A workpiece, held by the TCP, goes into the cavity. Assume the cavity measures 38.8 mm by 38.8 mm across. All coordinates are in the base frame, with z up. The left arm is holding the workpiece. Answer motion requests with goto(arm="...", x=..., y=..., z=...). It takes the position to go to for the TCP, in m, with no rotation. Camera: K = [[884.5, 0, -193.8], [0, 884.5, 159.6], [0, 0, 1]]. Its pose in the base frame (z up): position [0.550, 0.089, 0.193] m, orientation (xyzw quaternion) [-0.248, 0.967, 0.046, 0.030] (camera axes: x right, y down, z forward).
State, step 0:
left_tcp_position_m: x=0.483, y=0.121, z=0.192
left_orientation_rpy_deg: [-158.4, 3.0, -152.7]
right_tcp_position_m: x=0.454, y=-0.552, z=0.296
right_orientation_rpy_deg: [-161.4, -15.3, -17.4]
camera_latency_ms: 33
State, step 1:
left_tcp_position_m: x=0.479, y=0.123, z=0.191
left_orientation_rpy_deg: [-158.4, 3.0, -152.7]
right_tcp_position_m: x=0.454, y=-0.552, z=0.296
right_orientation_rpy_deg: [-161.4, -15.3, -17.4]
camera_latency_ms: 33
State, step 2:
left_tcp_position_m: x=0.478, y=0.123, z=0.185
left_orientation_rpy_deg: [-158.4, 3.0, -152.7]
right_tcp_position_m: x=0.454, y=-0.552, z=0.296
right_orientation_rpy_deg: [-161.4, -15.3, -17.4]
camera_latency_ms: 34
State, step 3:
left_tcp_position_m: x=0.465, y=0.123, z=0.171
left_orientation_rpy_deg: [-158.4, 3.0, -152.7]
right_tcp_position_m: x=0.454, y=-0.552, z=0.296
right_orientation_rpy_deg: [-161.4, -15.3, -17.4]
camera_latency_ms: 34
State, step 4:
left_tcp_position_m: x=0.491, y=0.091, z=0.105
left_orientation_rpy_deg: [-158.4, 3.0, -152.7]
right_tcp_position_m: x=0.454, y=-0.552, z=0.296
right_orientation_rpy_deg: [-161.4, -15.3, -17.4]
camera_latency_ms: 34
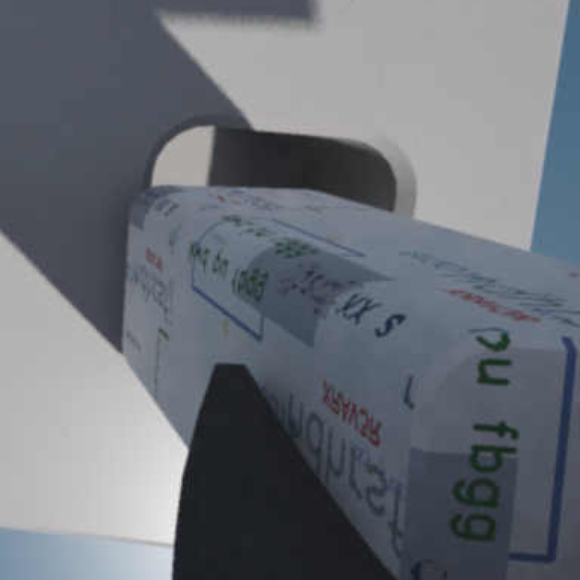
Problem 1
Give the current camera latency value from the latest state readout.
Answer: 34 ms

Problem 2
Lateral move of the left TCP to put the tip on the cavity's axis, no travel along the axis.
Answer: goto(arm="left", x=0.486, y=0.083, z=0.105)

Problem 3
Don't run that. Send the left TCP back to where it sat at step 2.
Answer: goto(arm="left", x=0.478, y=0.123, z=0.185)
